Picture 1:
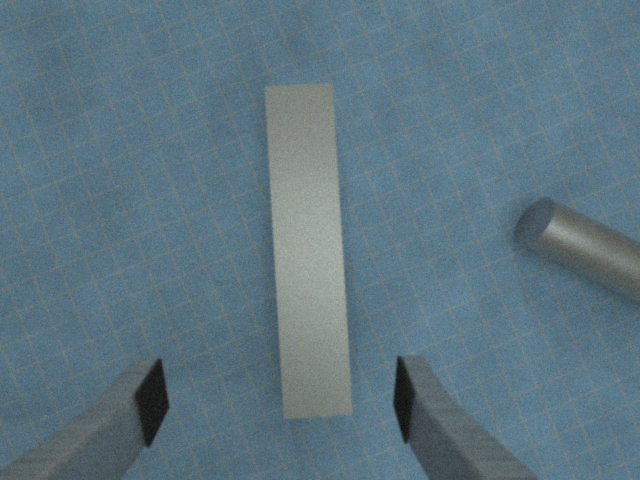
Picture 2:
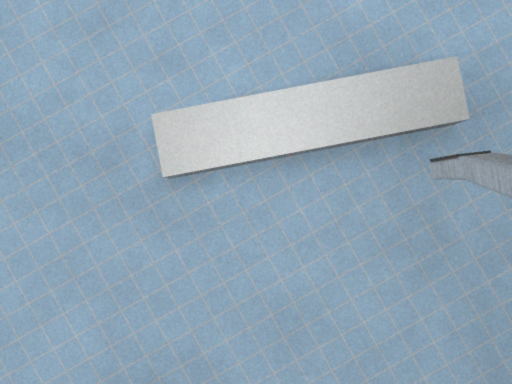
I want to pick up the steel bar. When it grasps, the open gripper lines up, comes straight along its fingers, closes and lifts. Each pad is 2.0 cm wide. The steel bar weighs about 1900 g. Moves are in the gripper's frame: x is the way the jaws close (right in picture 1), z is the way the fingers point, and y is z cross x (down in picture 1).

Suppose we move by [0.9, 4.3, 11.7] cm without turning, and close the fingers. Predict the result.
It swings in the fingers, since they grip too far from its center of mass.

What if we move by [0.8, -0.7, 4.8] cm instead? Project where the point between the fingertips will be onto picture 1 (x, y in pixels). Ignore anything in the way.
[307, 293]

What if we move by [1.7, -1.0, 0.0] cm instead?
[335, 355]
